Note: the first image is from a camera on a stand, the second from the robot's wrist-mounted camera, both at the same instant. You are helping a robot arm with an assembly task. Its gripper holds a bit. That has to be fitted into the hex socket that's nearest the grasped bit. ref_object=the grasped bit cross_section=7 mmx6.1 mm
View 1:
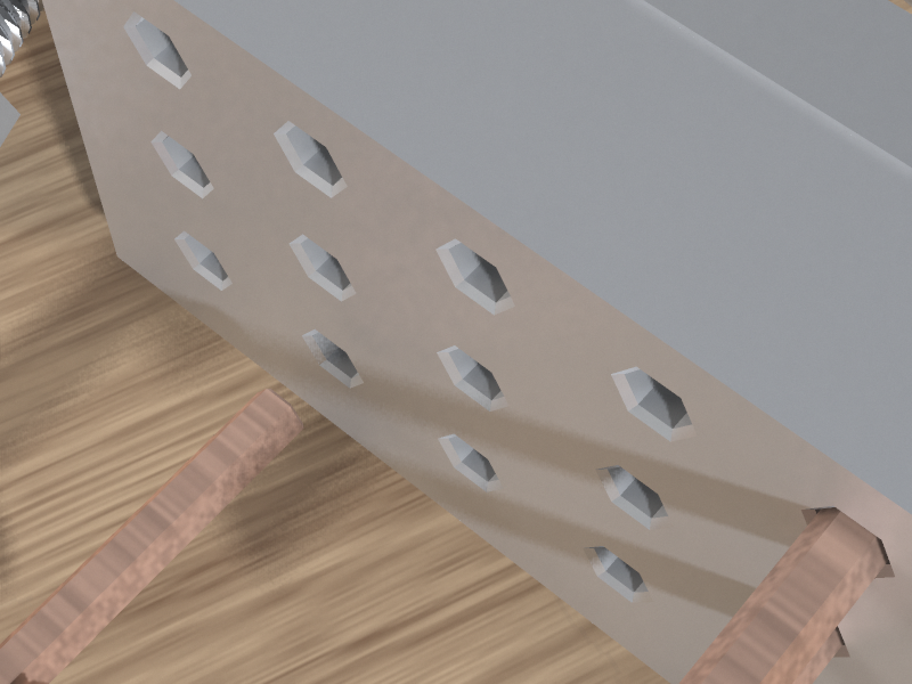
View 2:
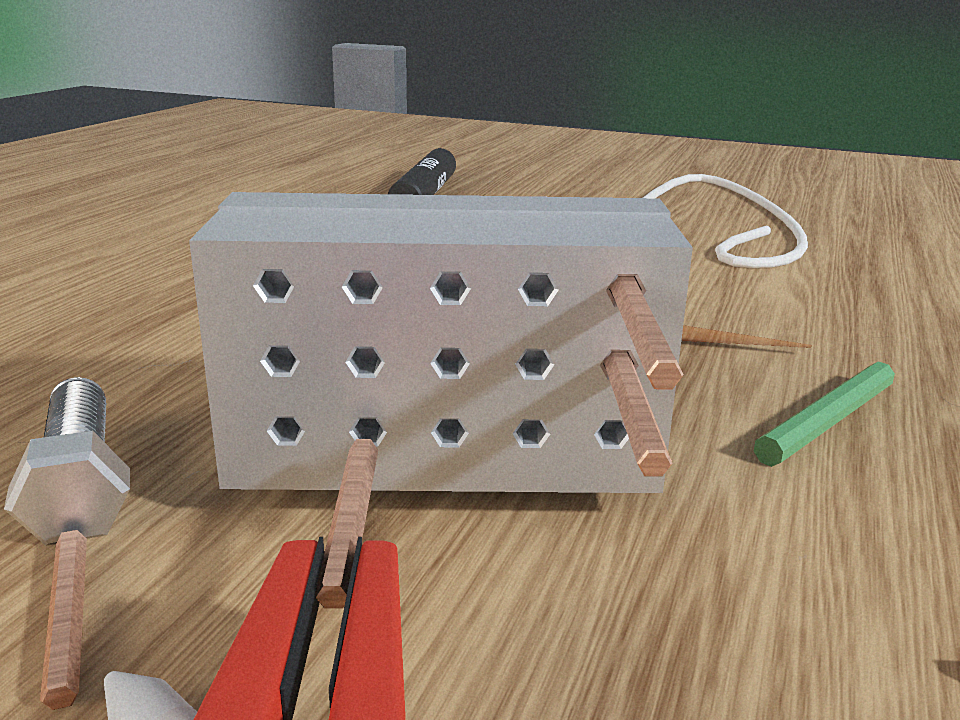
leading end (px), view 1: [283, 407]
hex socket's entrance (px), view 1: [332, 359]
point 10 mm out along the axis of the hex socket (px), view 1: [272, 418]
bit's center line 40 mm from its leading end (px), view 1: [20, 668]
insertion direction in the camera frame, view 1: [0.64, -0.66, 0.38]
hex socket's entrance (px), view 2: [367, 432]
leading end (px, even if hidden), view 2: [364, 449]
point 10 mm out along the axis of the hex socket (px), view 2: [363, 452]
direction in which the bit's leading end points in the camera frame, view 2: [-0.01, -0.41, 0.91]
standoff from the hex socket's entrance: 8.2 mm
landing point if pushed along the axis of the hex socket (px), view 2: [367, 432]
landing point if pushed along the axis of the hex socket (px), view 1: [332, 359]
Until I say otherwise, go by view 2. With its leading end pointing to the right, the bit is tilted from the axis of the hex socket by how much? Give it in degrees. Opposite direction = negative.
0.0
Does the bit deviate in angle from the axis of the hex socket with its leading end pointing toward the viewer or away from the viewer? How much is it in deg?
0.0°
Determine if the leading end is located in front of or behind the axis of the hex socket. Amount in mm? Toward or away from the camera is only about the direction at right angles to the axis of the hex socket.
behind, 0.2 mm
